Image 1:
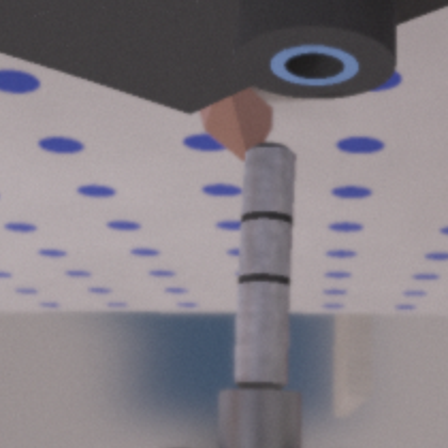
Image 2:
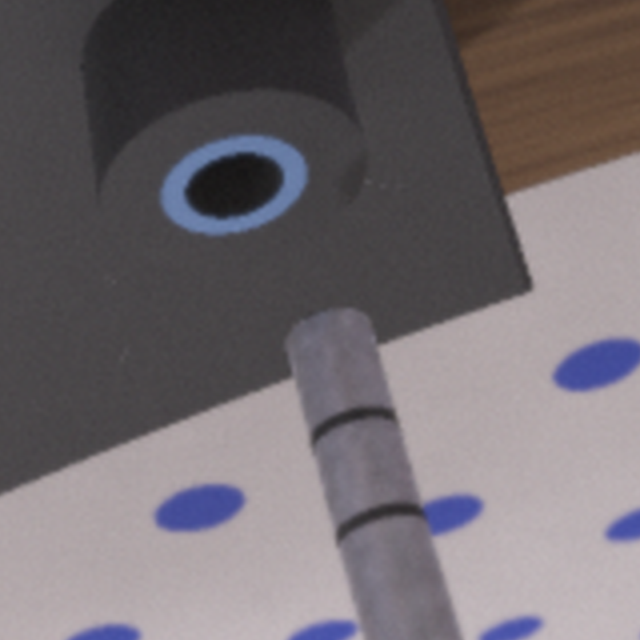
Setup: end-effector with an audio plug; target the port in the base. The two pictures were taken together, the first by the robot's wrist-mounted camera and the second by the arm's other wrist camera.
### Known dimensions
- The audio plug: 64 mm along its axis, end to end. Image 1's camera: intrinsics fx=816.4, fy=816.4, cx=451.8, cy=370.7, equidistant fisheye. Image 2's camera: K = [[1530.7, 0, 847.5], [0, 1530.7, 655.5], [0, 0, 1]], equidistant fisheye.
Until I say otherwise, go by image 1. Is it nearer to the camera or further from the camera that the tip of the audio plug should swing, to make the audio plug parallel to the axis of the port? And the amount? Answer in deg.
1 deg further
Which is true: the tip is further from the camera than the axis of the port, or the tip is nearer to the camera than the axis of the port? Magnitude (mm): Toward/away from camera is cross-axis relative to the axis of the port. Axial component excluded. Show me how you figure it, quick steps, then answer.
Image 1: tip at [271, 148], port at [314, 66]
Image 2: tip at [325, 324], port at [234, 185]
Let g be the gap along the axis, d the offset away from image 1's camera, and s the offset to the right in image 1
s ≈ -4.7 mm
In image 1 it looks 10.4 mm out along the axis: 0.89 g + 0.45 d + 0.01 s = 10.4
In image 2 it looks 4.4 mm across the axis (right is positive): 0.81 d + 0.58 s = 4.4
Solving: g = 7.3 mm, d = 8.8 mm
So: 8.8 mm further
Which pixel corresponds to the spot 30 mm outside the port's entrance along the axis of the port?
[305, 318]
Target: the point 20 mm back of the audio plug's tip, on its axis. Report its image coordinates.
[263, 307]
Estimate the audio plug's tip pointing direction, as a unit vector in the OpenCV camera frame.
[0.00, -1.00, 0.08]
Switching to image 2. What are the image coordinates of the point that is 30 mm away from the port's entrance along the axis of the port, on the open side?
[323, 570]
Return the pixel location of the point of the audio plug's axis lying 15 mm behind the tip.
[374, 506]
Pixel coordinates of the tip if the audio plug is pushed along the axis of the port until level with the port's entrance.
[306, 245]
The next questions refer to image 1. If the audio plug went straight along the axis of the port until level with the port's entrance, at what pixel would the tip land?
[274, 95]
